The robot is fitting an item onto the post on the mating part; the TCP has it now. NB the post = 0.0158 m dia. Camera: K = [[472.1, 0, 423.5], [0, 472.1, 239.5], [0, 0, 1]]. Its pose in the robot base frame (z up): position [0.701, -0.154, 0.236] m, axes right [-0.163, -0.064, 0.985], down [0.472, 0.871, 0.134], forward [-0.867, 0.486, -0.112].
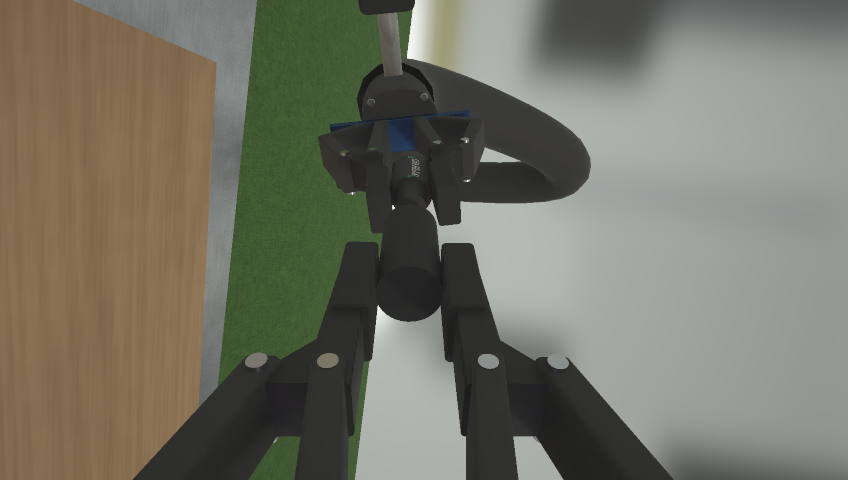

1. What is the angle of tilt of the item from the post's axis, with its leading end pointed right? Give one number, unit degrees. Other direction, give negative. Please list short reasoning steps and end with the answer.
Leading end at [410, 228]
30 mm back along its center line: [409, 272]
If it were straight, that would be at [409, 272]
The difference has a component of 0.1 px left
At about 3.14 px/mm, that's 0.1 / 3.14 = 0.0 mm
Its back end leans asin(0.0 / 30) = 0° that way
So: 0
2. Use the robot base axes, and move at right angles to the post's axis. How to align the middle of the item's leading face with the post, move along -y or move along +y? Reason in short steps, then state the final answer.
Move right ≈ 0.1 mm, along [-0.18, -0.04, 0.98]
Move to the far side ≈ 8.8 mm, along [-0.01, 1.00, 0.04]
y: 0.1 × -0.04 + 8.8 × 1.0 = 8.8 mm
So: +y
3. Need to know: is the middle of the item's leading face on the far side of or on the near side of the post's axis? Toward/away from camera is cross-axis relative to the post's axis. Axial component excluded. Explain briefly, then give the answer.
Leading end at [410, 228], post at [410, 217]
Gap along the axis ≈ 27.1 mm
Pushed straight on, it lands at [410, 198]
Its miss has a component of 18.7 px to the near side
Scale that way ≈ 2.11 px/mm
Offset = 18.7 / 2.11 = 8.9 mm
So: near side
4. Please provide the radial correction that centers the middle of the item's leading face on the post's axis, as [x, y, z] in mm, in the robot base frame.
[-0.1, 8.8, 0.5]
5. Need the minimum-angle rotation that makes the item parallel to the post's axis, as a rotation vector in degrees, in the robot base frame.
[0, 0, 0]
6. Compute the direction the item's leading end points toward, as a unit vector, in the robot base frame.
[-0.98, 0.00, -0.18]
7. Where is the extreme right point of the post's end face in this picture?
[416, 217]
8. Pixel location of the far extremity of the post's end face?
[410, 221]
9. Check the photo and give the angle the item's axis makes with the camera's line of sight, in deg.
28°
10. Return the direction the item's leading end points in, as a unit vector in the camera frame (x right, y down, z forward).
[-0.02, -0.49, 0.87]
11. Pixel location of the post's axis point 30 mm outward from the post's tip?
[410, 252]
